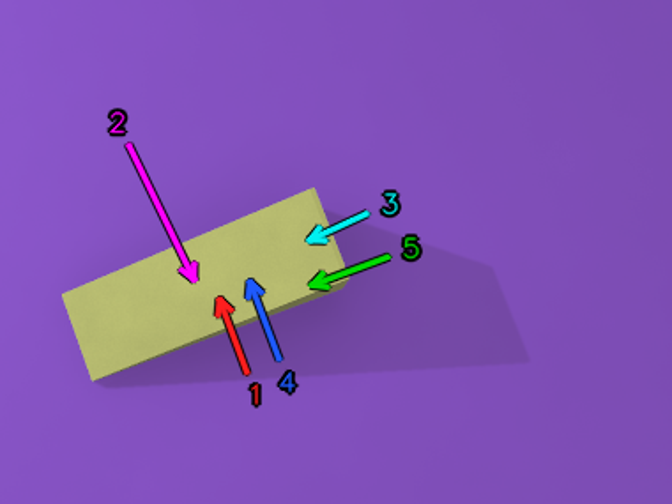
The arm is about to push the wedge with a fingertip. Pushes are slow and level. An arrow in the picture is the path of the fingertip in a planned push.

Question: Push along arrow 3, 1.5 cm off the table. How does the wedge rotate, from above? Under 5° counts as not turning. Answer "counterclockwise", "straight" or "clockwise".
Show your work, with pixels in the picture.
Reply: The push goes from (366, 213) to (309, 240).
In the picture, it goes mostly left.
The center of mass is at (236, 275).
The push's line passes through the center of mass.
Pushing left, through the center of mass, slides it with almost no turn.
Answer: straight
